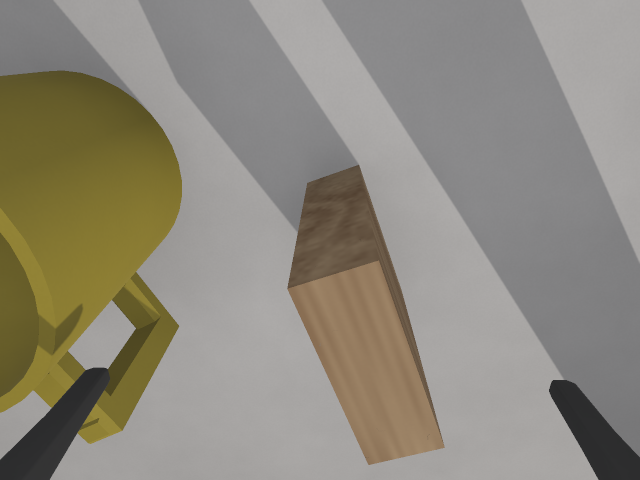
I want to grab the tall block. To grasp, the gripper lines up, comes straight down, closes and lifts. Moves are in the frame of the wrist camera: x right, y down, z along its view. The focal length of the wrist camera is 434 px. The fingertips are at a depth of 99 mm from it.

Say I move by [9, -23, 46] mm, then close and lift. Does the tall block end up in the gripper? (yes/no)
yes
